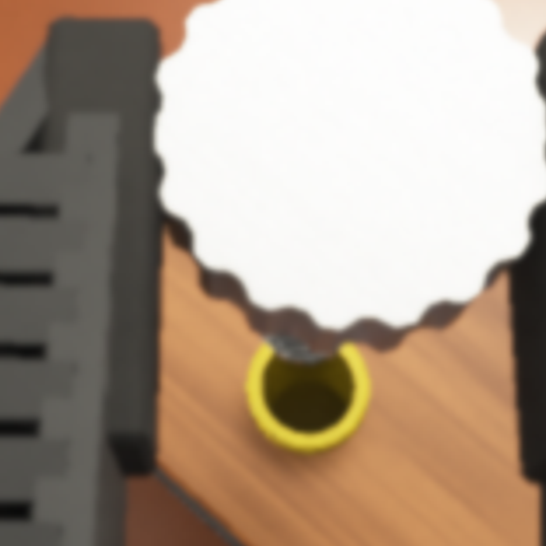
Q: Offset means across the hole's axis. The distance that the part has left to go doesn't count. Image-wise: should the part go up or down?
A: Down
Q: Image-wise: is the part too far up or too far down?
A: Too far up
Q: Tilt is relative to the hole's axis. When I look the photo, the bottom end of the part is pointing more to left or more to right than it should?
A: left
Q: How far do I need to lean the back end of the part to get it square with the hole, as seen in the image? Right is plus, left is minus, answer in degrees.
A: -3.9°
